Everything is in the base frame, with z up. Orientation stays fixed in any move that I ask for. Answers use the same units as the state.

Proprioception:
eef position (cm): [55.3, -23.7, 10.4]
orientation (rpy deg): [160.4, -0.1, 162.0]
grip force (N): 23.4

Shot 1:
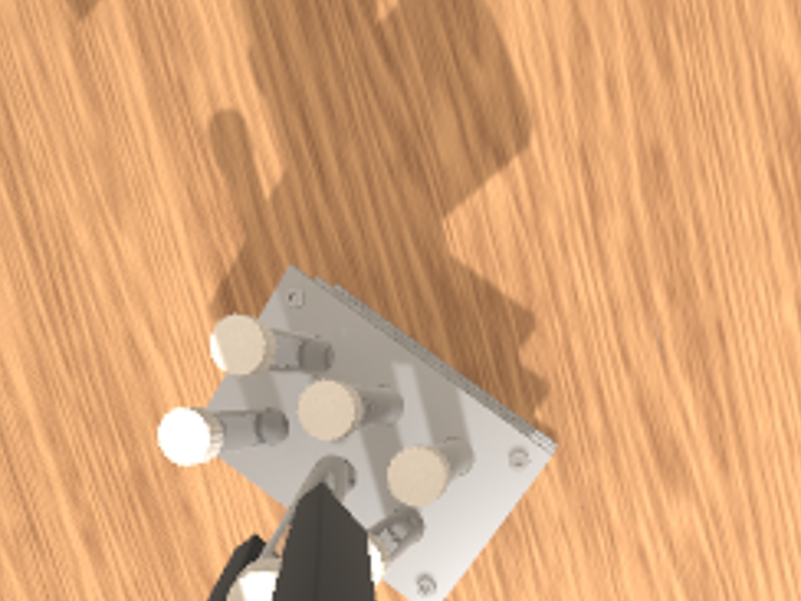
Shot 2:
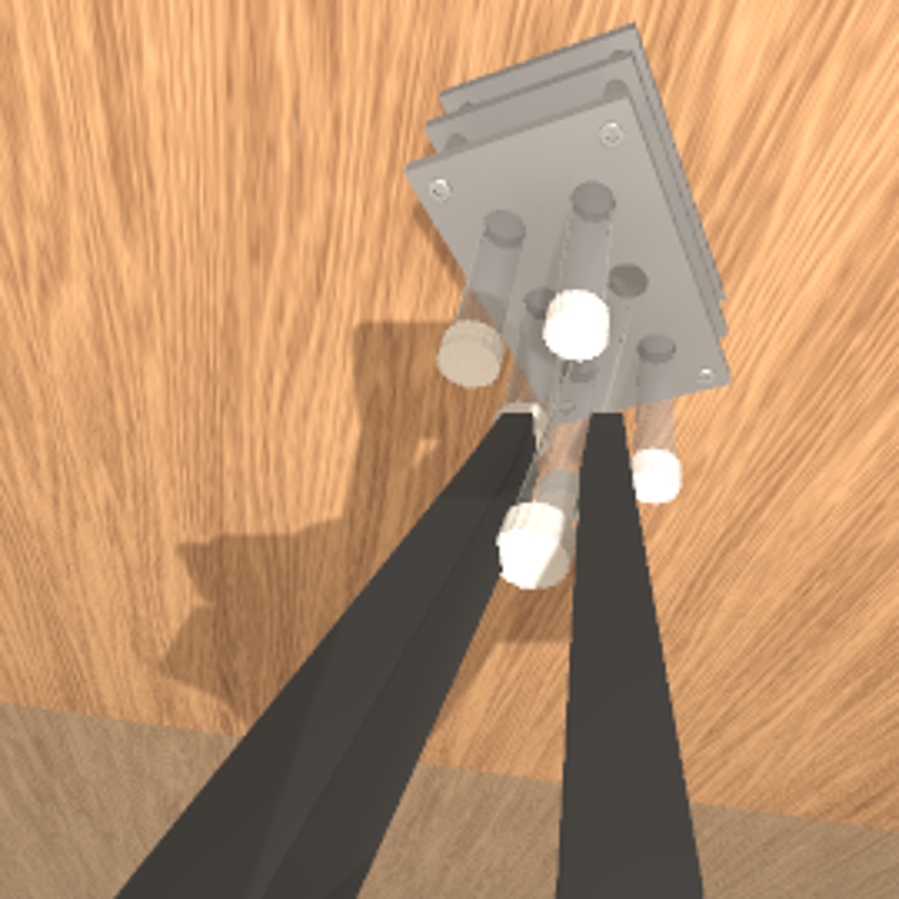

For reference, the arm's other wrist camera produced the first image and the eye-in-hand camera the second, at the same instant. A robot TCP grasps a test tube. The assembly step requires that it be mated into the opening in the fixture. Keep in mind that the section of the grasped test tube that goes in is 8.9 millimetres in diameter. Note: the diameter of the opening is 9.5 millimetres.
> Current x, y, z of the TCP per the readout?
[55.3, -23.7, 10.4]

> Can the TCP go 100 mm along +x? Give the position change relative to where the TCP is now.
[10.0, 0.0, 0.0]
